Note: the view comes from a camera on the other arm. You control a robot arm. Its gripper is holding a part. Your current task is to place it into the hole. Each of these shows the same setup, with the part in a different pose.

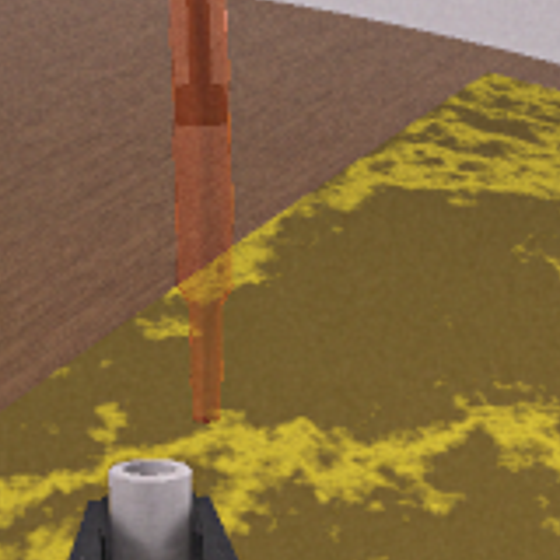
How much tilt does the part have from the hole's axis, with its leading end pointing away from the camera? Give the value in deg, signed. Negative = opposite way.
0
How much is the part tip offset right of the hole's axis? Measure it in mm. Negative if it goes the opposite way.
9.3
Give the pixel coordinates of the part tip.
(206, 420)

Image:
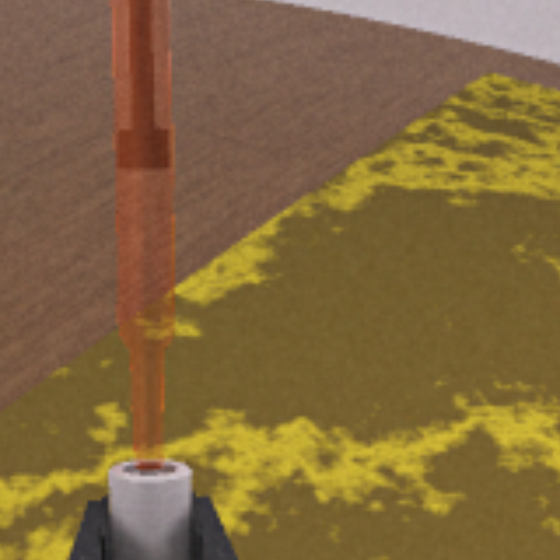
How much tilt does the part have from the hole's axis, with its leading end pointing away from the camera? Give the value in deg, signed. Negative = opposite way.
0
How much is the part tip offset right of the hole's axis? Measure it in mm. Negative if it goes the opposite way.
-0.3
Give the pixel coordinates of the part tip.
(148, 467)

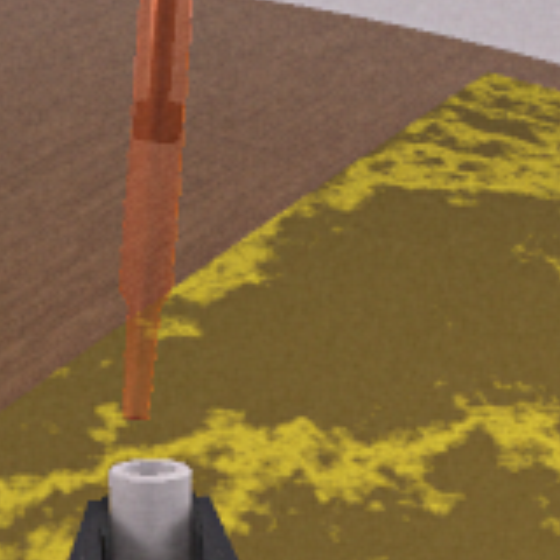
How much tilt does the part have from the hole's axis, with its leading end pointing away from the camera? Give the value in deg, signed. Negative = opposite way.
-5
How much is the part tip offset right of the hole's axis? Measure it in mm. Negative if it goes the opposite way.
-2.4
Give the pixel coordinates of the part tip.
(135, 418)

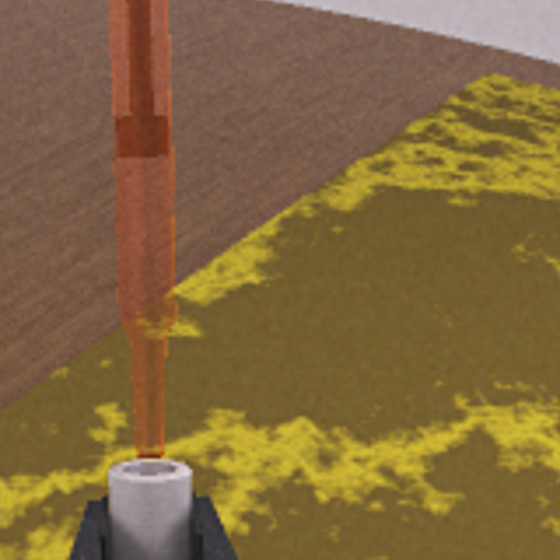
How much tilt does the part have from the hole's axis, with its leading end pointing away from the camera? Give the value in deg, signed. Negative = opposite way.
0
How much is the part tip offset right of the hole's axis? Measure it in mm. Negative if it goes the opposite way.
0.0
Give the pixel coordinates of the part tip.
(149, 455)

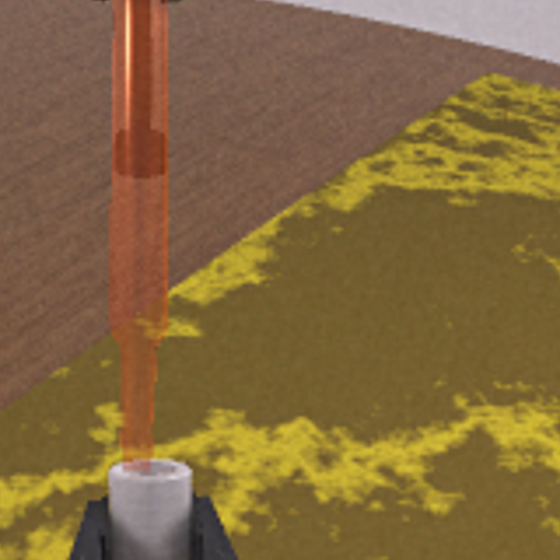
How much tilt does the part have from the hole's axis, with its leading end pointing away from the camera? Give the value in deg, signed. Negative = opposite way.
-14
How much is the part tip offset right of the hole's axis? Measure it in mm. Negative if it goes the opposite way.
-2.2
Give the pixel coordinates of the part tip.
(136, 470)

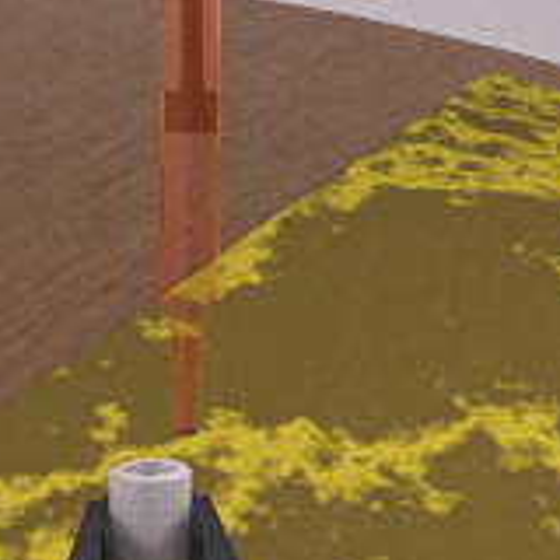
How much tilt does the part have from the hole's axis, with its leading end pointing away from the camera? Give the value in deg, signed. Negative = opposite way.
-1
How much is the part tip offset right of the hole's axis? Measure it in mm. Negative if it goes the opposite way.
5.7
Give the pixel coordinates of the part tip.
(185, 431)

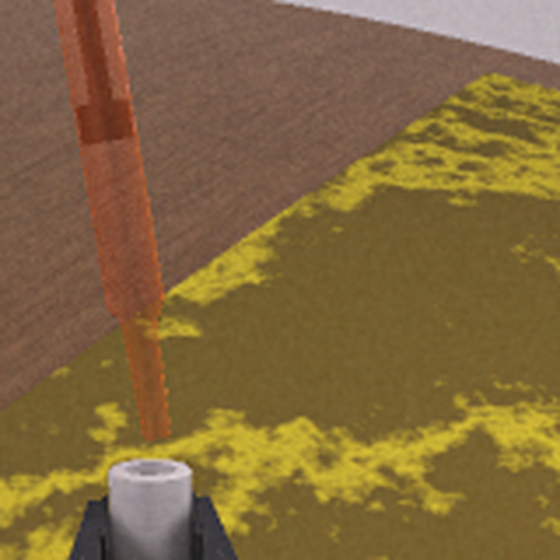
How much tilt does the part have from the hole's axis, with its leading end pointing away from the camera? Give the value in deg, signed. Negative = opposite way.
4
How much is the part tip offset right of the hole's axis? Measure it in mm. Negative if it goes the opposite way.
1.2
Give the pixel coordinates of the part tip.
(157, 436)
